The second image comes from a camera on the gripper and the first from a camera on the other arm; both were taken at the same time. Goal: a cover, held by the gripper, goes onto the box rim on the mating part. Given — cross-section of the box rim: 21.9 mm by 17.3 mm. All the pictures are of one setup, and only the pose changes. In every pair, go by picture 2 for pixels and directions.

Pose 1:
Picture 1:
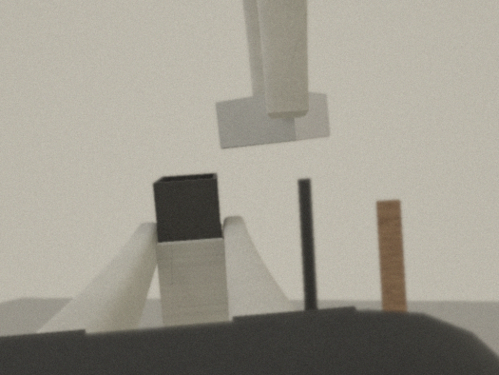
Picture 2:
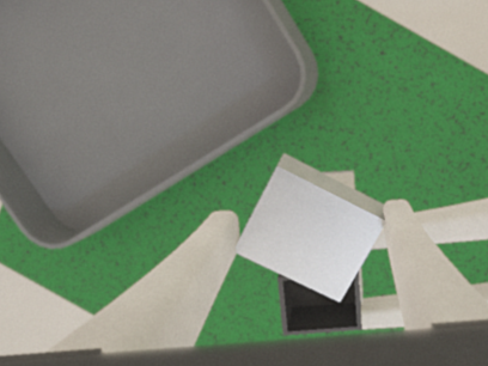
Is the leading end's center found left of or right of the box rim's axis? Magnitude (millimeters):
Left, 4.3 mm
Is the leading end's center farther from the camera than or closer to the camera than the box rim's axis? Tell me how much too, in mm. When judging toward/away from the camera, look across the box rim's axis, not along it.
Closer, 26.7 mm
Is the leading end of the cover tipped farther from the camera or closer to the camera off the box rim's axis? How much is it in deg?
Closer, 3 degrees
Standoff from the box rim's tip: 8.3 mm

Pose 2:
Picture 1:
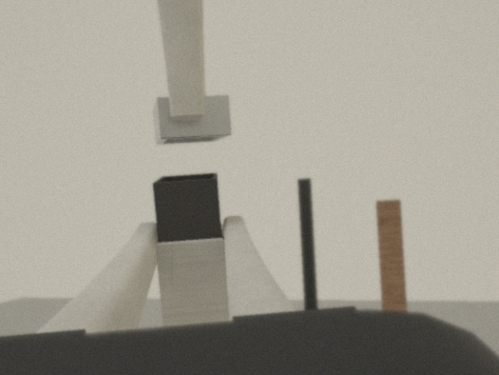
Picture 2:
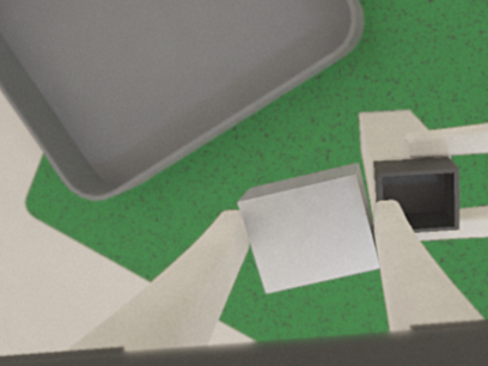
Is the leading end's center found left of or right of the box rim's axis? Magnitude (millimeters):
Left, 26.8 mm
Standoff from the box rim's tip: 10.5 mm

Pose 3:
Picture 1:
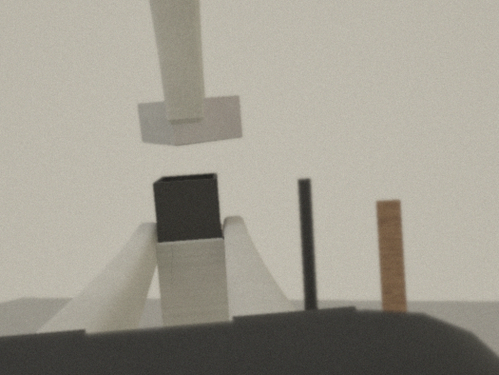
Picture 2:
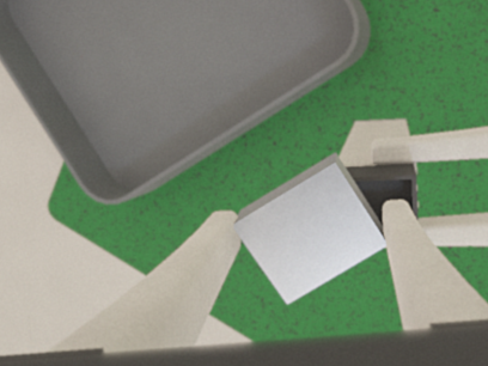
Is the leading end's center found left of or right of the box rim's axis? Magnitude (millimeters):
Left, 15.0 mm
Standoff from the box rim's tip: 10.6 mm

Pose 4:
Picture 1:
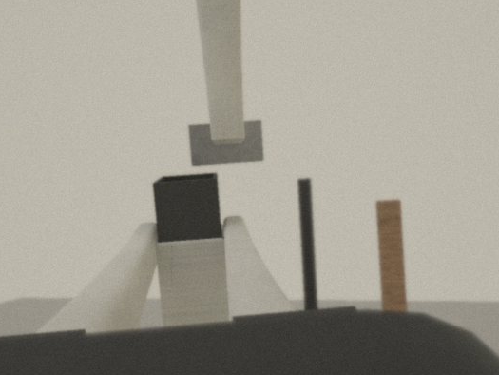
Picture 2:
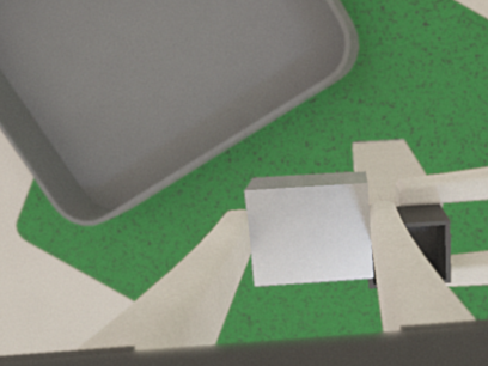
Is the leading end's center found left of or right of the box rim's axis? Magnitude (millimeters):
Left, 23.2 mm
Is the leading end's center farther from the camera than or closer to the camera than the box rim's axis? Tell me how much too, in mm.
Closer, 13.2 mm
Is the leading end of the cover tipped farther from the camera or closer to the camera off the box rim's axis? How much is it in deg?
0 degrees
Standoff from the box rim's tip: 2.6 mm

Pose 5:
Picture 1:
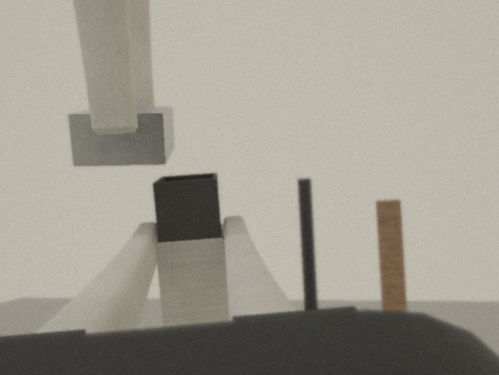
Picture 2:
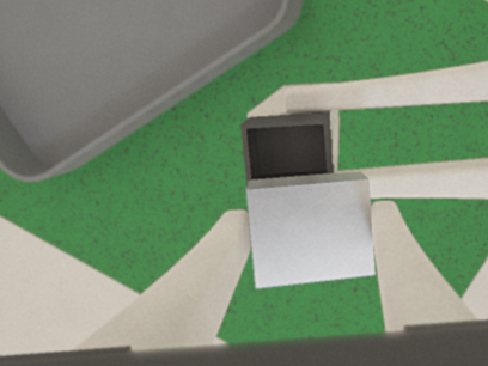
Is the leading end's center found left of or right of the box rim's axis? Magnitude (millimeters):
Right, 5.4 mm
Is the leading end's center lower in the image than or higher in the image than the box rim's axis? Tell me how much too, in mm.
Lower, 15.0 mm
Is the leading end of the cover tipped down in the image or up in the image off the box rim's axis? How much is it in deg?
Down, 3 degrees
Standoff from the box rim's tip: 7.2 mm
